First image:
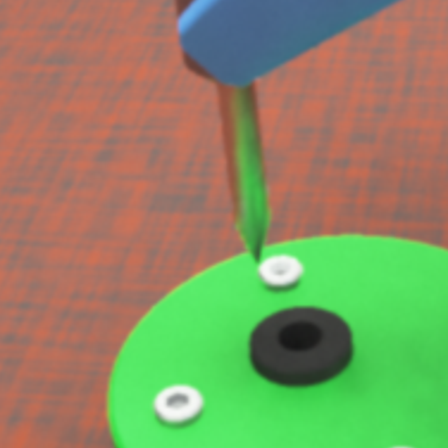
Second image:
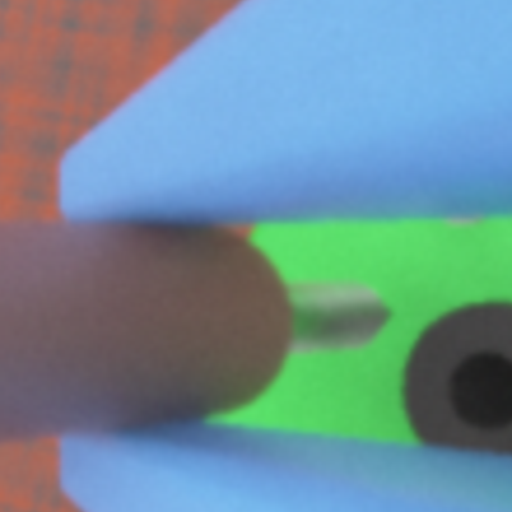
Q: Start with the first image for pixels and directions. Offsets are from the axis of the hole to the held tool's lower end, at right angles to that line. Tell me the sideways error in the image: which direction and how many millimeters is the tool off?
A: Left, 4 mm

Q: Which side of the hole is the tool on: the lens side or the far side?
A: the far side
